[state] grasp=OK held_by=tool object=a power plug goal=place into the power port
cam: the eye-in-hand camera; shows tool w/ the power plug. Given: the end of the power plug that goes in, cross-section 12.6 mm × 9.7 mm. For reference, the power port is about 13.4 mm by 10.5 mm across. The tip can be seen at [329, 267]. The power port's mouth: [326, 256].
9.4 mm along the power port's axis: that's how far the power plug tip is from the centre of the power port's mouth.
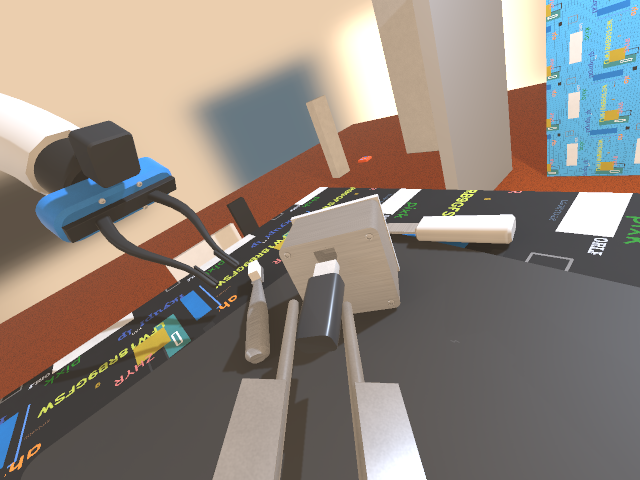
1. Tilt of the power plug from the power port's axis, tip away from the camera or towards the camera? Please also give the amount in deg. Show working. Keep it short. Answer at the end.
Tip at [329, 267]
50 mm back along its center line: [315, 344]
If it were straight, that would be at [312, 335]
The difference has a component of 7.7 px away from the camera
At about 1.46 px/mm, that's 7.7 / 1.46 = 5.3 mm
Its back end leans asin(5.3 / 50) = 6° that way, so its tip points towards the camera
Answer: 6° towards

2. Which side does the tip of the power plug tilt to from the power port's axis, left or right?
Left
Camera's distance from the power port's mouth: 17.8 cm
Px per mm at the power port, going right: 1.6
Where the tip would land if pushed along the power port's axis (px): [331, 257]
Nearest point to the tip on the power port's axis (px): [324, 265]
